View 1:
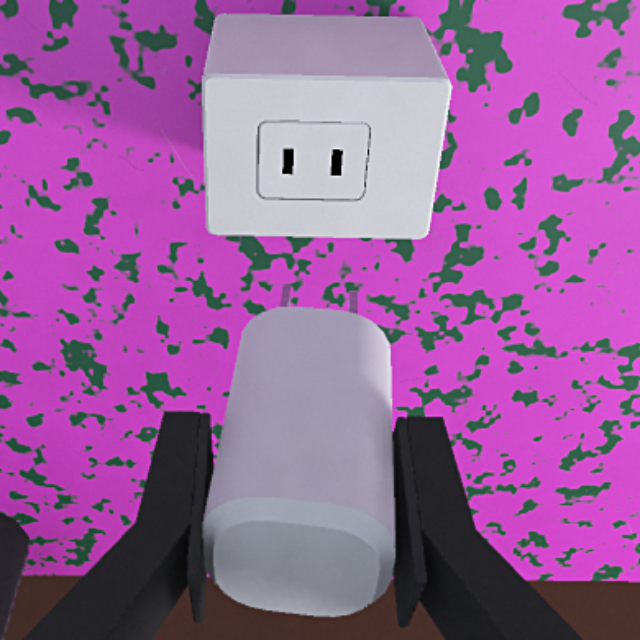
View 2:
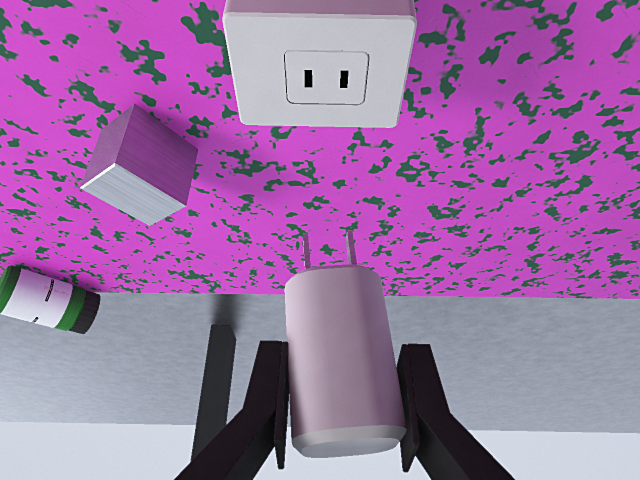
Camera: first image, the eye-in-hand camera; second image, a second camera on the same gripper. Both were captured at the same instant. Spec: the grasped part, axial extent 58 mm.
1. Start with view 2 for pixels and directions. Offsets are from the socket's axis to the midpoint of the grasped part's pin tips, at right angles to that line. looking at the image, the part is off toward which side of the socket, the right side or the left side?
the right side
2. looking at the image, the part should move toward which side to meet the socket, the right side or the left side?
the left side
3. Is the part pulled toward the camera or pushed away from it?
pushed
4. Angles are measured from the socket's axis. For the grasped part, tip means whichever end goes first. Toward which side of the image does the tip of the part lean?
Left
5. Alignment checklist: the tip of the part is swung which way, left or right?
left
